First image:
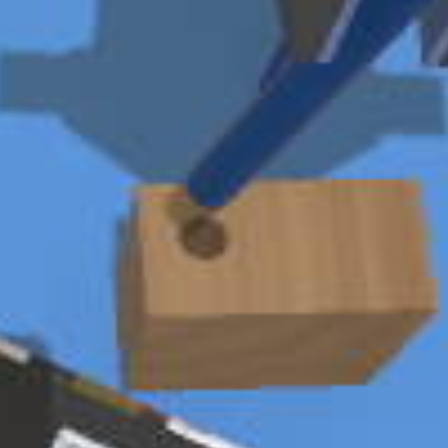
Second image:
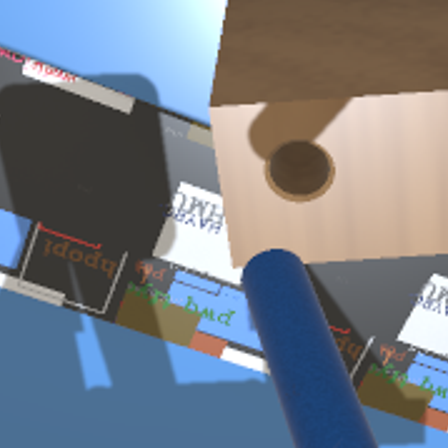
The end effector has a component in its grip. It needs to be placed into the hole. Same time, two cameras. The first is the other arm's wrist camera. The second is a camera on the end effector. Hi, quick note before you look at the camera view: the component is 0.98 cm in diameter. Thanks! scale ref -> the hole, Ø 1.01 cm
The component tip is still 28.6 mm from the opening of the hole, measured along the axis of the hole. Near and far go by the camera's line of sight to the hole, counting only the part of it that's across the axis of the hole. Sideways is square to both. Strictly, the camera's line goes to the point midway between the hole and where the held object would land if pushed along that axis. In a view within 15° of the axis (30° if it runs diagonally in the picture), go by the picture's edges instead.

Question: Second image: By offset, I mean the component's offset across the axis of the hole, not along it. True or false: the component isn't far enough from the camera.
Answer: False
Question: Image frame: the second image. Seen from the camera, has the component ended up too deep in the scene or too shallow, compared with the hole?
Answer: Too deep
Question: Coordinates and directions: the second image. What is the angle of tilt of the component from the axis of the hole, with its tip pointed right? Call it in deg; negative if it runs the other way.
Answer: -13
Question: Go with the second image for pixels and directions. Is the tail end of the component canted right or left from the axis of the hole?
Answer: Right
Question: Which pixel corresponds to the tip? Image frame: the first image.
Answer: [209, 186]
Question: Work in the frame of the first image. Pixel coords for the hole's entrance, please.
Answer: [203, 235]
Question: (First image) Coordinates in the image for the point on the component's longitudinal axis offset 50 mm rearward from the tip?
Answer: [334, 56]
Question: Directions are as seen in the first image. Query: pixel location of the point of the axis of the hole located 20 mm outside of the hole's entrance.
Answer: [220, 193]
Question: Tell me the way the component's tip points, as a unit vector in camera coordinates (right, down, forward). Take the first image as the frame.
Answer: [-0.27, 0.31, 0.91]
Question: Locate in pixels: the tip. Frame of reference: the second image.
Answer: [273, 276]
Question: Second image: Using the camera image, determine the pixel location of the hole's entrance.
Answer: [299, 171]
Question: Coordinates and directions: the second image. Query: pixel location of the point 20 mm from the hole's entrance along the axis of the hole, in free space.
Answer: [298, 231]
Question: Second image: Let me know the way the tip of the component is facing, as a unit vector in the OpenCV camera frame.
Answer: [-0.26, -0.59, 0.76]
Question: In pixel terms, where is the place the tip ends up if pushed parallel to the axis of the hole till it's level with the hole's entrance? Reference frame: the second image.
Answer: [278, 186]
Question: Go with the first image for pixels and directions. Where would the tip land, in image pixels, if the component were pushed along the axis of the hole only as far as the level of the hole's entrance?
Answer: [187, 246]
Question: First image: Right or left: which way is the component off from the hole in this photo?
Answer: It's off to the left.
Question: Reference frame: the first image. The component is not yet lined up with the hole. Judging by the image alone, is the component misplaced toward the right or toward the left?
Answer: Toward the left
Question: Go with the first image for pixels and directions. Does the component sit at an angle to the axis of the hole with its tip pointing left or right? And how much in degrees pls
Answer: Left, 13°
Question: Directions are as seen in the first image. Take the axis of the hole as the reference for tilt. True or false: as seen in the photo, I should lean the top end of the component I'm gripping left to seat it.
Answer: True
